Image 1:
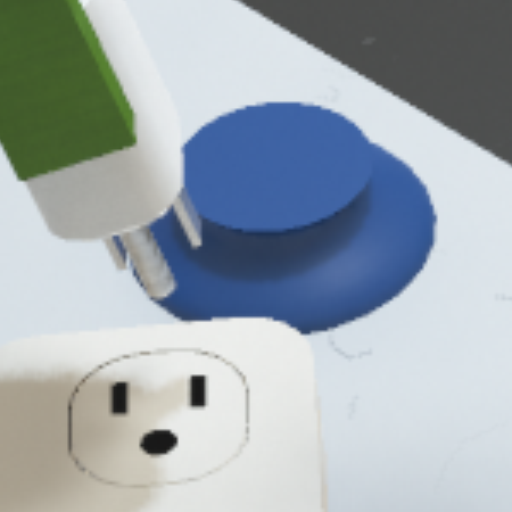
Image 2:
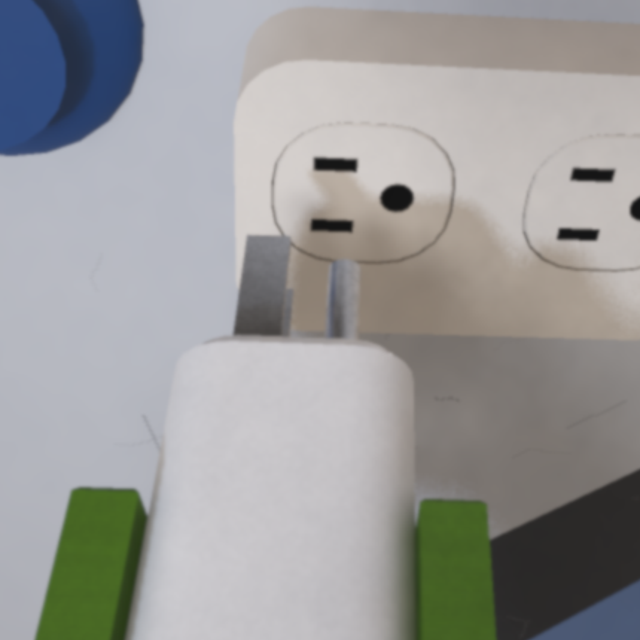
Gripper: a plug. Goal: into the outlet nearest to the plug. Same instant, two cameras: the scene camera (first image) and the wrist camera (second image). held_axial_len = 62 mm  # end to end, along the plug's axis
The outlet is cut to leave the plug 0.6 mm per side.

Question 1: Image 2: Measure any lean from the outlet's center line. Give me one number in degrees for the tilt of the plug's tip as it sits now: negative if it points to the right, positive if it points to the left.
-3°
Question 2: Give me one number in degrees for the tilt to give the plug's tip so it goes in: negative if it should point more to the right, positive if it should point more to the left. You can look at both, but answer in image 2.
+3°
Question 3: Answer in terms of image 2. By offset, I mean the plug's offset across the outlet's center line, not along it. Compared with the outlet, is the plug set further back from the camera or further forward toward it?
Further forward
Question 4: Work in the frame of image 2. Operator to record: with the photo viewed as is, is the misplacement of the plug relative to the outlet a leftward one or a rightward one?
Leftward
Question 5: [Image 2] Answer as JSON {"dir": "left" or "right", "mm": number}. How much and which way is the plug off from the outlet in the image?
{"dir": "left", "mm": 9}
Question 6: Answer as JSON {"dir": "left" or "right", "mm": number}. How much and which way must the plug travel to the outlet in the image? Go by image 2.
{"dir": "right", "mm": 9}
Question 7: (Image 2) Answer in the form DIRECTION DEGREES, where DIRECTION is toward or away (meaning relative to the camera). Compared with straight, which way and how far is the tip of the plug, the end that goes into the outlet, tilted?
toward 14
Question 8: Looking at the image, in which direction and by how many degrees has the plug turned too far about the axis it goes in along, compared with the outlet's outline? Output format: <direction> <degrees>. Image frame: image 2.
counterclockwise 2
